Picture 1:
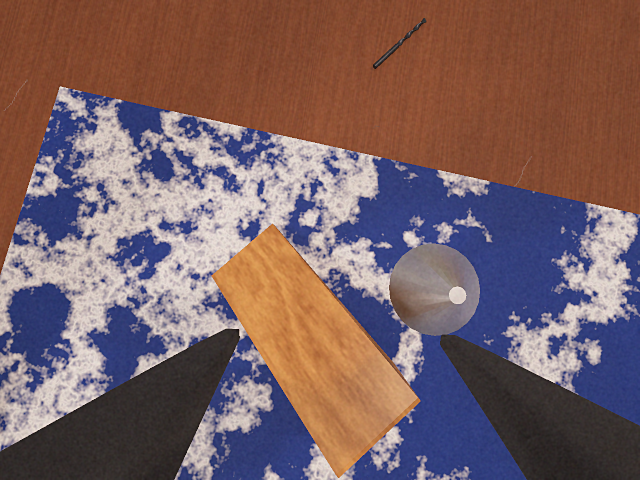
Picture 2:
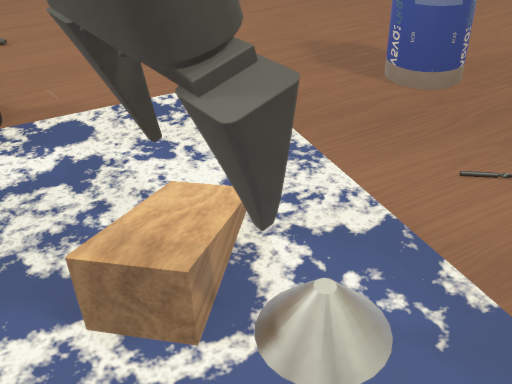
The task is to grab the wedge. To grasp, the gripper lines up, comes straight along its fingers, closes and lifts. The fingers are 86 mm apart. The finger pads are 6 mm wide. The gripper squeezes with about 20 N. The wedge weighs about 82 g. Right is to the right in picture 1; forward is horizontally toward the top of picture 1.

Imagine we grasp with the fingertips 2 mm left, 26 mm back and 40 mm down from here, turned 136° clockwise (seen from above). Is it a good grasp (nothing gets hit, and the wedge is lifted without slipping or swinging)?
Yes.
